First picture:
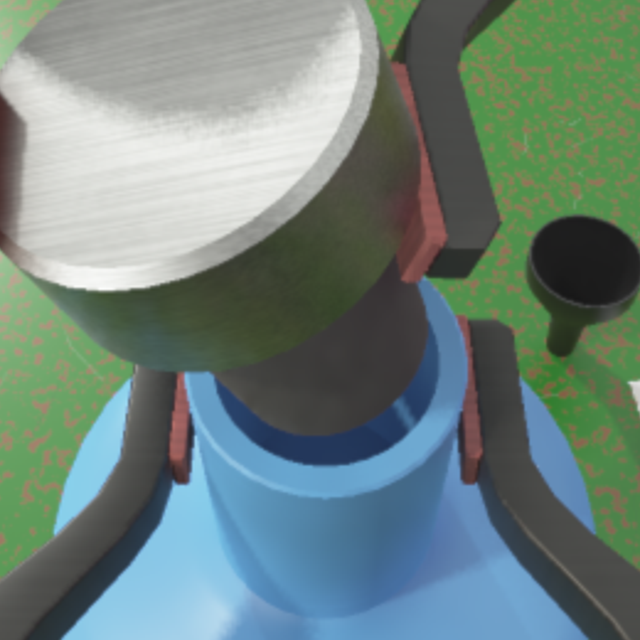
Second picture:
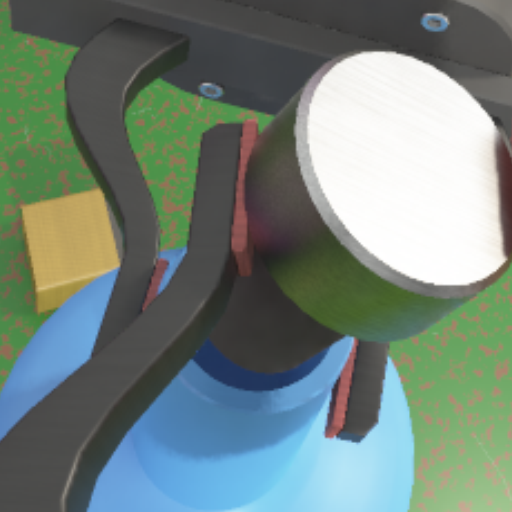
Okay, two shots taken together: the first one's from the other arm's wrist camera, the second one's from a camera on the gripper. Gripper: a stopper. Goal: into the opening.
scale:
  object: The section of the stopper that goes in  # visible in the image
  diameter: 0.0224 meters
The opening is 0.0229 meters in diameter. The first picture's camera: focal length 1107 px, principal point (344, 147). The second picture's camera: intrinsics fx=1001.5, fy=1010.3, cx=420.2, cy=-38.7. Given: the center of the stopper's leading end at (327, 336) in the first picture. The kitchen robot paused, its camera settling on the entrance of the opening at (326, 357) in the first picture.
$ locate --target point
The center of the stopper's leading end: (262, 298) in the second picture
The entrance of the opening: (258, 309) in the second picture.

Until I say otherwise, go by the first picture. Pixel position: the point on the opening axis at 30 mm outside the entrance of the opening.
(327, 179)

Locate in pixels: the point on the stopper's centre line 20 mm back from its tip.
(257, 231)

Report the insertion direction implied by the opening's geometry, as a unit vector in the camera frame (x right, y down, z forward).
[-0.01, 0.62, 0.78]

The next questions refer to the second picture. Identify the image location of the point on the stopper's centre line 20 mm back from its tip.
(334, 235)

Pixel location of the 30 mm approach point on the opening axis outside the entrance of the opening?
(299, 195)

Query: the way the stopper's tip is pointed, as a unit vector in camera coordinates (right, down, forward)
[-0.55, 0.59, 0.59]

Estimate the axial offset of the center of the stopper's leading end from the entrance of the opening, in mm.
4

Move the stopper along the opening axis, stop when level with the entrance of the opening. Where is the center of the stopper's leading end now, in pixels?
(257, 310)

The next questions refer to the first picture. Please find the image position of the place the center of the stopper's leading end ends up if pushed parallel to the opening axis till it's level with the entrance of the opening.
(327, 355)

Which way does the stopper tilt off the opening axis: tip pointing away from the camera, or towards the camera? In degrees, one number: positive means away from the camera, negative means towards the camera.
+1

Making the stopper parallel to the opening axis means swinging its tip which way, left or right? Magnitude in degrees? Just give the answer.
17° left

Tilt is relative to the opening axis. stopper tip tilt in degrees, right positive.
17
